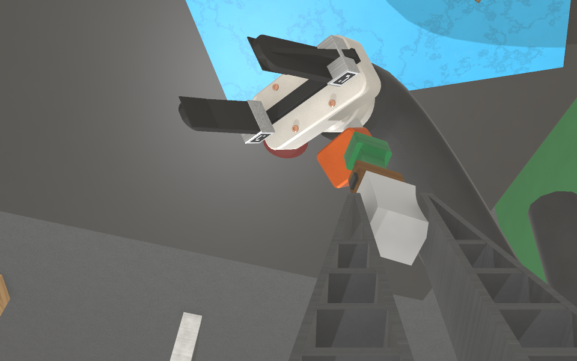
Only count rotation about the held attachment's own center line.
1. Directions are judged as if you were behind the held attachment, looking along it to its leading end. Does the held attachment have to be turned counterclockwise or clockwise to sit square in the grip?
counterclockwise

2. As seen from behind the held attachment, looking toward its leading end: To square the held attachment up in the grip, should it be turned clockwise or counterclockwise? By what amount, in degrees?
counterclockwise, 18.8 deg
